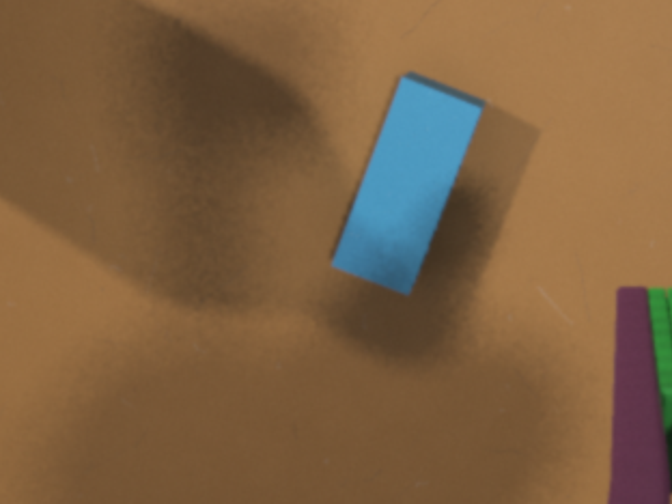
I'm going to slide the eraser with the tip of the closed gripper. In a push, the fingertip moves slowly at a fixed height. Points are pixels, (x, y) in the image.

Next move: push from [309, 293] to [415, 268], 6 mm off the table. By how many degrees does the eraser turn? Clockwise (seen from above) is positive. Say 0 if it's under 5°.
-25
